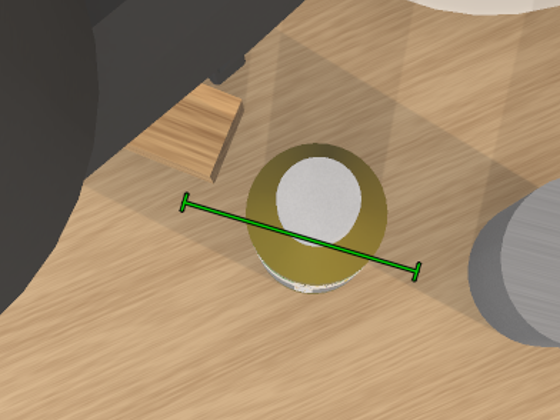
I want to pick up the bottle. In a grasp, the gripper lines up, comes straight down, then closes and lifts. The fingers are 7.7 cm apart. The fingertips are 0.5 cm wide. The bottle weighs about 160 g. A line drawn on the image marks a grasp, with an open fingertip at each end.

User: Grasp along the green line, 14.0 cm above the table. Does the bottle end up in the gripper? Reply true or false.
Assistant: false
